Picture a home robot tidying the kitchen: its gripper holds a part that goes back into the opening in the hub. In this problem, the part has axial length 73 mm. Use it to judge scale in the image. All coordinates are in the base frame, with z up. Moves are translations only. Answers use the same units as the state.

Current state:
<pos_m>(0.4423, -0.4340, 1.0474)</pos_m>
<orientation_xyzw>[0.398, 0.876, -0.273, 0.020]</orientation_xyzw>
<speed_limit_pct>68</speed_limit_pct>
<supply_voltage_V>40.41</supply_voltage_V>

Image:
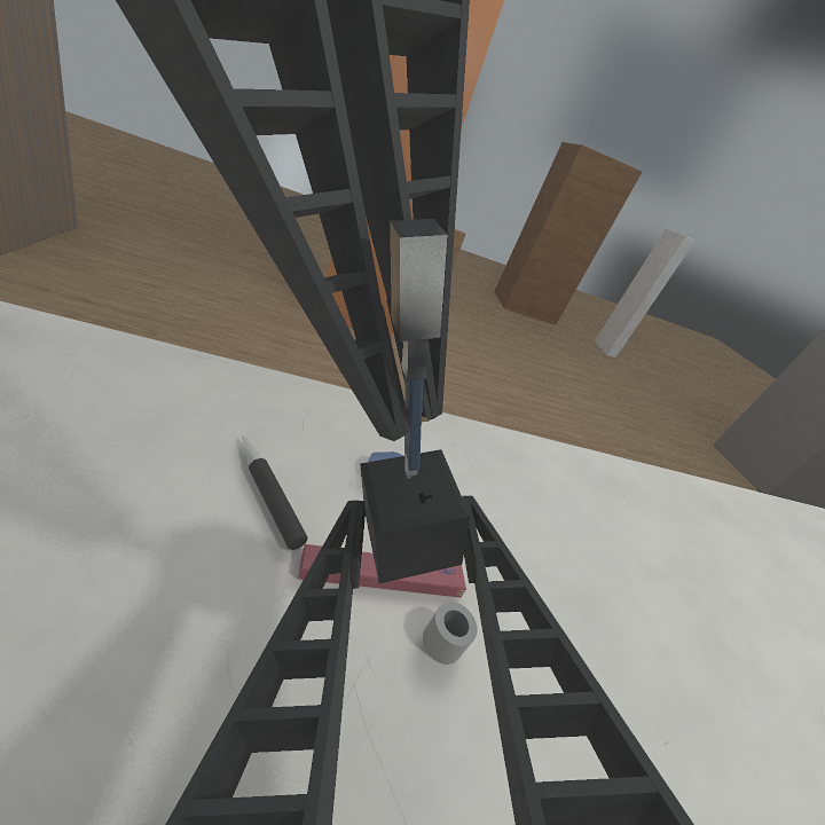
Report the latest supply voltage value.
40.41 V
